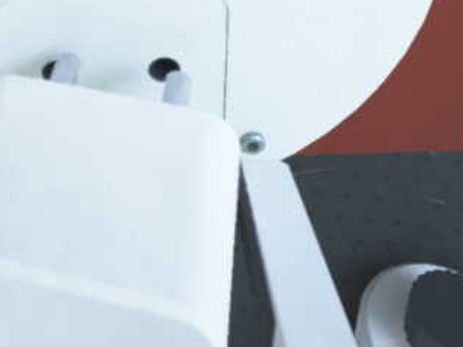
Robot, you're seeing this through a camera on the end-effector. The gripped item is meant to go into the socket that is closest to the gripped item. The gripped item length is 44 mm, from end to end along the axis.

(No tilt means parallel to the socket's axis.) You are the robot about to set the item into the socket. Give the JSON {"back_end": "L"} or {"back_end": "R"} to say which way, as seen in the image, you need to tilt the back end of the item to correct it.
{"back_end": "R"}
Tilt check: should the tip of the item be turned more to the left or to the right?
left
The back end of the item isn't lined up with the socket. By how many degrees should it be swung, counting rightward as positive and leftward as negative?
+13°
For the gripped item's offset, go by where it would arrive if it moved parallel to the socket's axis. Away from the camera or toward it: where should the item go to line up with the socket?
Away from it
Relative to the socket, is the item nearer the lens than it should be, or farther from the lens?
Nearer
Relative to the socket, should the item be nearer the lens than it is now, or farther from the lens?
Farther
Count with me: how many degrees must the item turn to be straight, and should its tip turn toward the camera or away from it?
2 degrees, away from the camera.
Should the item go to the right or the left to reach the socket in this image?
The left
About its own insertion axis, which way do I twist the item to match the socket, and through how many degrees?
Counterclockwise, through 2 degrees.
